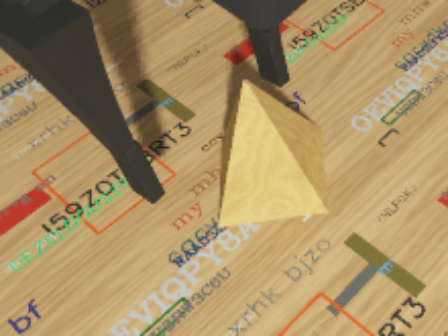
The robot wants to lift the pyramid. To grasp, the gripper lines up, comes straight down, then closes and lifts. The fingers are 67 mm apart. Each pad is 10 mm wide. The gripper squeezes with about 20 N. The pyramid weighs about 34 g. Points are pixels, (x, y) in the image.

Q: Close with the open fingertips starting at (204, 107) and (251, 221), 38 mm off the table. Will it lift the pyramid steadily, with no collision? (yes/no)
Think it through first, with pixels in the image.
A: Way in: clear.
The fingers overlap it by 1 mm from their tips.
They only catch its edge, so the first finger pushes it aside.
Answer: no
